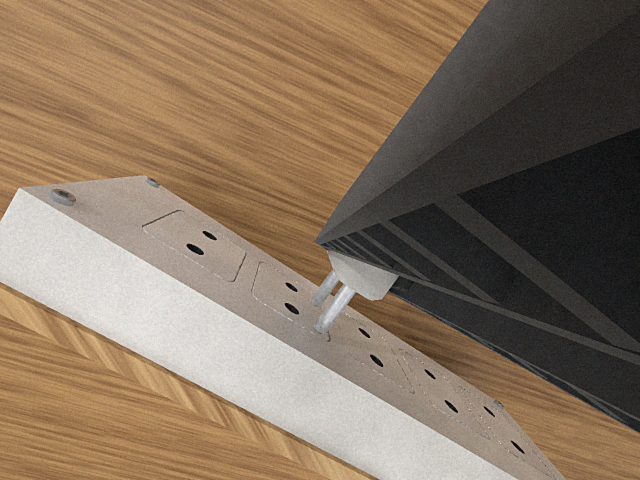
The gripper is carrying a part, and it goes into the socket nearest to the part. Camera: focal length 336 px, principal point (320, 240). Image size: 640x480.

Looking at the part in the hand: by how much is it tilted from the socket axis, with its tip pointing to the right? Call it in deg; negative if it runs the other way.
1
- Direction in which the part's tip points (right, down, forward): [-0.56, 0.81, 0.15]
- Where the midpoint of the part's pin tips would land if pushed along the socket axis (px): (313, 320)
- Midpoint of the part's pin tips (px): (316, 316)

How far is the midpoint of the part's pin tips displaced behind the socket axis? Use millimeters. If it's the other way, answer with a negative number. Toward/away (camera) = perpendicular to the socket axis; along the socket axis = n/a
-5.9

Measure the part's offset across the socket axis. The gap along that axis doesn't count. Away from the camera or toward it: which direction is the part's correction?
Away from the camera.

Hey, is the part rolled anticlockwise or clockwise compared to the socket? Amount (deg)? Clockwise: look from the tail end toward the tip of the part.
1° clockwise

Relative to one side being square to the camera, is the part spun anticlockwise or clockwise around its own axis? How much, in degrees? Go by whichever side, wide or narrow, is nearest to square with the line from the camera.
18° anticlockwise

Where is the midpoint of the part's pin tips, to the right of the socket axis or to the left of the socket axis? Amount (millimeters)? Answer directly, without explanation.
10.6 mm right

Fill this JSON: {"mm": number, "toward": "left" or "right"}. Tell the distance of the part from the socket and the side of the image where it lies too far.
{"mm": 10.6, "toward": "right"}
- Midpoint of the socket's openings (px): (291, 297)
